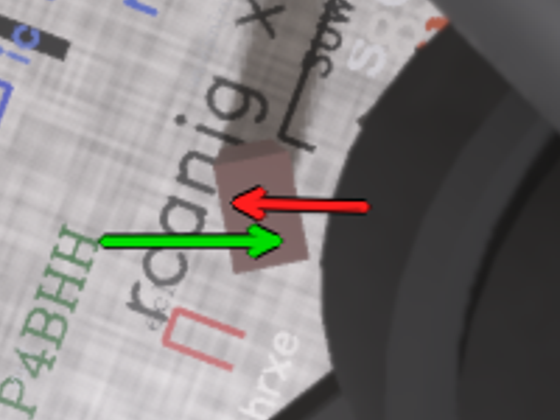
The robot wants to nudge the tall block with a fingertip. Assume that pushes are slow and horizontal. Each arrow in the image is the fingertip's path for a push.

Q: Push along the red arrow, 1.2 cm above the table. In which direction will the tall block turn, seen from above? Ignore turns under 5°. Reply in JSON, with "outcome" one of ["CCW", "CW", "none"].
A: {"outcome": "CW"}
